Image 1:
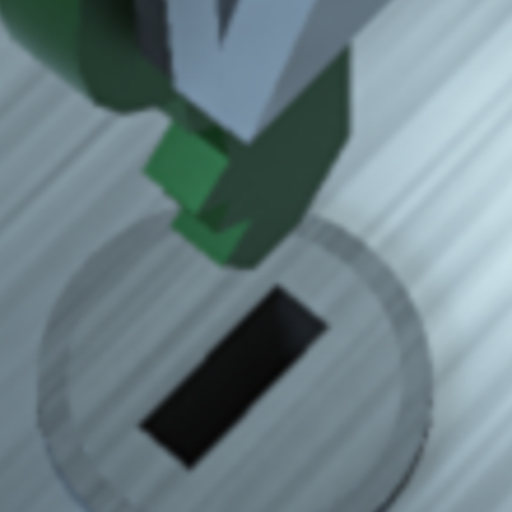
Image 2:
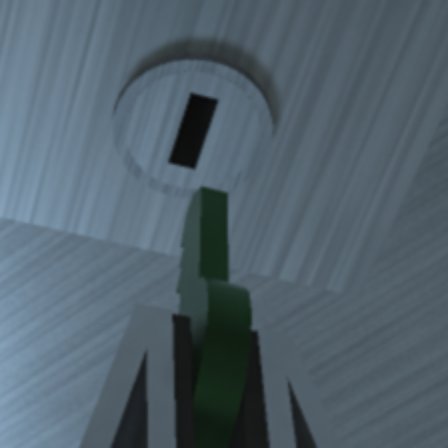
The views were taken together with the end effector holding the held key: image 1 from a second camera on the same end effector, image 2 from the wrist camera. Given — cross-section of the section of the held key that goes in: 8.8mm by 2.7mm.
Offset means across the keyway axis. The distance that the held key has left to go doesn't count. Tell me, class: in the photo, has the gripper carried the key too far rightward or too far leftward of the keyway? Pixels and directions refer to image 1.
It has carried it too far rightward.

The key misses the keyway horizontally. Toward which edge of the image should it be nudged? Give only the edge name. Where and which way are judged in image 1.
left

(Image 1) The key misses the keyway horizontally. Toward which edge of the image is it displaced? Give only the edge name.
right
